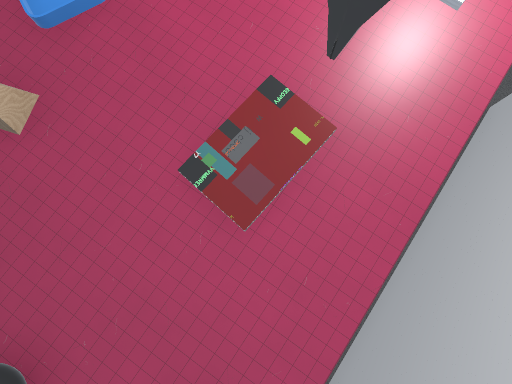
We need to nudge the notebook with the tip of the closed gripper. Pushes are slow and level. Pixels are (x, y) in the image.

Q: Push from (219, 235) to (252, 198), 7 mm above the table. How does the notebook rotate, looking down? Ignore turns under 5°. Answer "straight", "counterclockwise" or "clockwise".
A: counterclockwise
